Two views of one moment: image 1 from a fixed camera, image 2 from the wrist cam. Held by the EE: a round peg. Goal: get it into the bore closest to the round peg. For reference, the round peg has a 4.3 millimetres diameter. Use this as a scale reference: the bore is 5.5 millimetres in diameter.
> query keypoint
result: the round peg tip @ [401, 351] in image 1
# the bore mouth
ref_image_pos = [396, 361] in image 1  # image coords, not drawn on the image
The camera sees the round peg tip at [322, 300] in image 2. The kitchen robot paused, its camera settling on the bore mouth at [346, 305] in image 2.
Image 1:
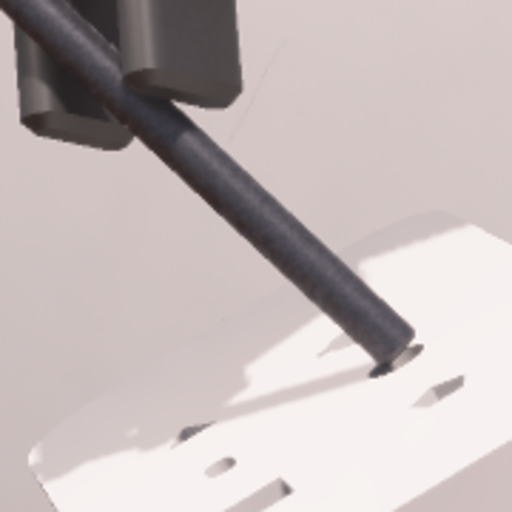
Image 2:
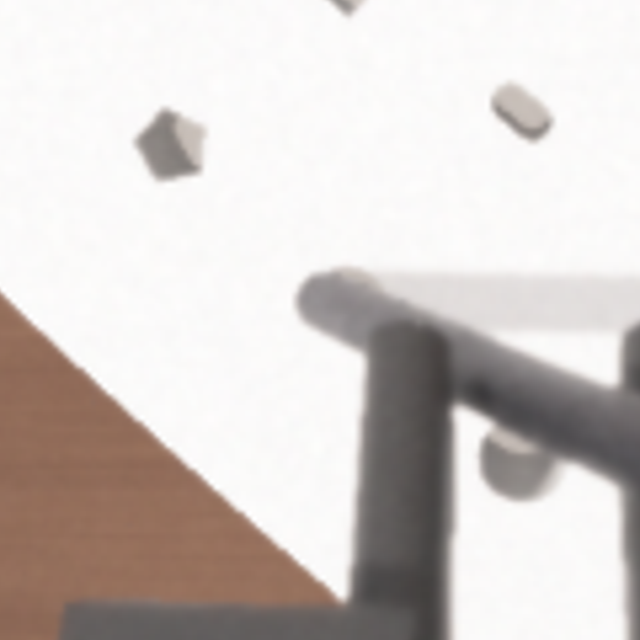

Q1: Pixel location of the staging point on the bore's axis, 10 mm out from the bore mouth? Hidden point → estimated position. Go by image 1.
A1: [340, 262]

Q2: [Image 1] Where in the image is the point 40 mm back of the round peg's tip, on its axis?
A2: [63, 34]

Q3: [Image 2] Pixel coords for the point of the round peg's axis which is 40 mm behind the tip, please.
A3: [573, 416]

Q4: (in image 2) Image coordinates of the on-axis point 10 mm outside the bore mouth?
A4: [331, 329]

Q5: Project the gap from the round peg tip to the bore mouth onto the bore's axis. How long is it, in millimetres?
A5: 0.8 mm

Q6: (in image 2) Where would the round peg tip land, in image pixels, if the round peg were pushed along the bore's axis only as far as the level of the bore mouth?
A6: [323, 298]

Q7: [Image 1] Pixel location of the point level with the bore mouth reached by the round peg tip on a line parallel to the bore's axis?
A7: [406, 359]

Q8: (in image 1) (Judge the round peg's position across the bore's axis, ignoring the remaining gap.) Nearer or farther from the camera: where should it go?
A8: farther

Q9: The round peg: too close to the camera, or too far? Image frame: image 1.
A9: Too close

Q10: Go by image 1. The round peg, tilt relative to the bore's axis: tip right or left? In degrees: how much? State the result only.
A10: Right, 17.2°

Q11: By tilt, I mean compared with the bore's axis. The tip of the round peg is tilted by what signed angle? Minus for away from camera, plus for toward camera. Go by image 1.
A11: +16.2°

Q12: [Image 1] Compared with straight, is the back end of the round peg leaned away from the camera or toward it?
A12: Away from the camera

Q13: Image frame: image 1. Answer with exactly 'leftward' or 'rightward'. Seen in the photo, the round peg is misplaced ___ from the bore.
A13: rightward

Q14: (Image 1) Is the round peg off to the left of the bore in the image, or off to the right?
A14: It's off to the right.
